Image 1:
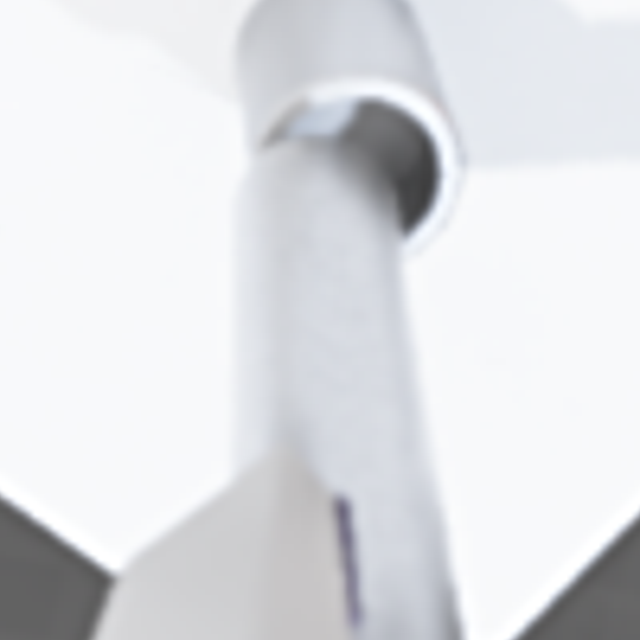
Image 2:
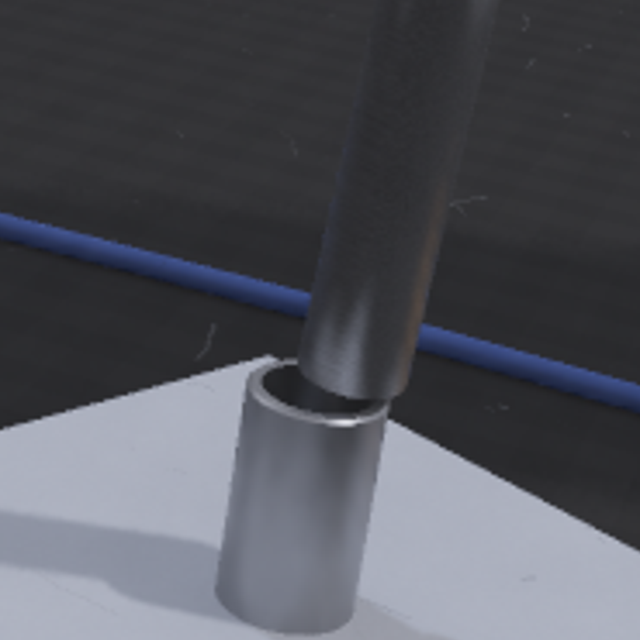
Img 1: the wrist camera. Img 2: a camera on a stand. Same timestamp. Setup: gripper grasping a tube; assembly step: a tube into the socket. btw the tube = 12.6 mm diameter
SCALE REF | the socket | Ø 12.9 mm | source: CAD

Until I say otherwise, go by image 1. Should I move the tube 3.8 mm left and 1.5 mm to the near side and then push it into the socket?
Not yet. That move goes the wrong way. Tilt the tube's tail end 5° to the far side, pivoting on its tip. Shift the tube 3.8 mm right and 1.5 mm to the near side. Then guide it straight in.
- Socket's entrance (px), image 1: [357, 177]
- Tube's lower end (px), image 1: [313, 216]
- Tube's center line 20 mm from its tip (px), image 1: [320, 306]
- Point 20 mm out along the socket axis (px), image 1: [383, 283]
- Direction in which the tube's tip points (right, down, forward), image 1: [0.00, -0.44, 0.90]
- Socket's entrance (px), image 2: [318, 389]
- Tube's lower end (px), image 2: [352, 370]
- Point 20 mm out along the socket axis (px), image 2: [345, 223]
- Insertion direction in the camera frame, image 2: [-0.12, 0.95, 0.29]
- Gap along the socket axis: 1.8 mm
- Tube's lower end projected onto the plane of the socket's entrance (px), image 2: [349, 385]
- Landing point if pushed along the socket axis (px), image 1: [311, 207]
